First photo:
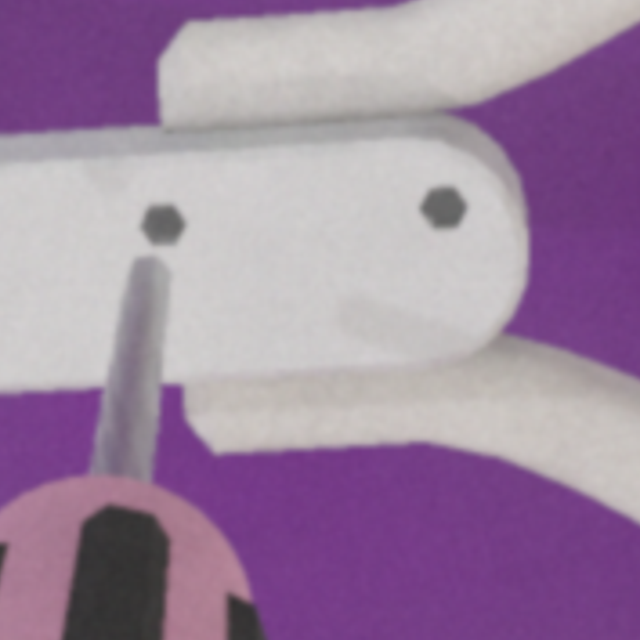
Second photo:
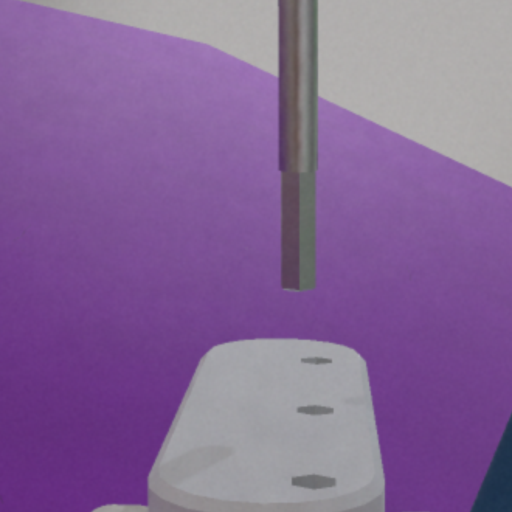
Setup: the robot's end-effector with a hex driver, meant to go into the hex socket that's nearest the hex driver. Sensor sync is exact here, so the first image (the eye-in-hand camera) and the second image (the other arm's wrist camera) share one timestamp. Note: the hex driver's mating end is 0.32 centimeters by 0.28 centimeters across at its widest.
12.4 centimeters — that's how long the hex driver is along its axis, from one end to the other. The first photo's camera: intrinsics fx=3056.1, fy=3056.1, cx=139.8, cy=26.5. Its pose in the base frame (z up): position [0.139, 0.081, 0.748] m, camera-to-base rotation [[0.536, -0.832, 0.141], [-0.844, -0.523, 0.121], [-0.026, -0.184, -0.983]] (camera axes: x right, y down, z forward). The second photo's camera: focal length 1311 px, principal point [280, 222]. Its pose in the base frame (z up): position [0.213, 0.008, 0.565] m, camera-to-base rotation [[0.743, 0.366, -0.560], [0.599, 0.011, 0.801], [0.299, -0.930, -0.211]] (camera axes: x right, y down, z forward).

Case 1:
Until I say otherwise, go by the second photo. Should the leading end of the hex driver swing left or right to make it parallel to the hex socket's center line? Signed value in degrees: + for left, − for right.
1
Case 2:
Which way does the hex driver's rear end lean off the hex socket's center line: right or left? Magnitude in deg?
Left, 1 degree
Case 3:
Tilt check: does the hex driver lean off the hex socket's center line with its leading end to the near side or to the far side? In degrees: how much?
Far side, 5 degrees
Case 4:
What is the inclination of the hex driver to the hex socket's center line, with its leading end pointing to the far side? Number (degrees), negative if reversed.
5
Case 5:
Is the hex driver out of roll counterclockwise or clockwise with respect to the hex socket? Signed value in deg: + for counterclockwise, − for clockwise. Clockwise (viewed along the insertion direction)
5
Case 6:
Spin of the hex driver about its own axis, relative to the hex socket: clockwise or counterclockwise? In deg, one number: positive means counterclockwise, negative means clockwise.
5
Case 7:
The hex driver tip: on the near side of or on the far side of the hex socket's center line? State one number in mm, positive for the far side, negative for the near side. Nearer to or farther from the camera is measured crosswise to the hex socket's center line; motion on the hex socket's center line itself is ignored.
0.0
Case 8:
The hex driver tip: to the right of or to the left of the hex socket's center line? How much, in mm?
Left, 1.7 mm
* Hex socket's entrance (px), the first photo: [162, 225]
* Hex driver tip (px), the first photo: [148, 275]
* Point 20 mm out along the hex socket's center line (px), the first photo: [130, 278]
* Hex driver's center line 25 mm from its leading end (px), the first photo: [137, 358]
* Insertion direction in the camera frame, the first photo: [0.11, -0.11, 0.99]
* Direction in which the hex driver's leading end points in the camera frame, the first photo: [0.03, -0.12, 0.99]
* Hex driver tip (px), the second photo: [298, 287]
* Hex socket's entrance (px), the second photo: [315, 410]
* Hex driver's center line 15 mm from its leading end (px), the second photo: [298, 109]
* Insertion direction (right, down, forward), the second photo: [-0.02, 0.99, 0.10]
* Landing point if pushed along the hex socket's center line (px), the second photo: [295, 409]
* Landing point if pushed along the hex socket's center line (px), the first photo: [164, 247]
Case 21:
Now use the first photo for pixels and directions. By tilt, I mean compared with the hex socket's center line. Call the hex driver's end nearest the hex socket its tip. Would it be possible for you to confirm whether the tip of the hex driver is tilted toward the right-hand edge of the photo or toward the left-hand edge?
It is tilted toward the left-hand edge.
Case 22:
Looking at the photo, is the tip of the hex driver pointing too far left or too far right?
It's pointing too far left.
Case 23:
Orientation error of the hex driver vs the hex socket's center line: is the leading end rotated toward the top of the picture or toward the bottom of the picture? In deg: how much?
Up, 1 degree
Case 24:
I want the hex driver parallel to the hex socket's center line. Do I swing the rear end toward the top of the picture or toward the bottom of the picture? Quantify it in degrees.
Up, 1 degree
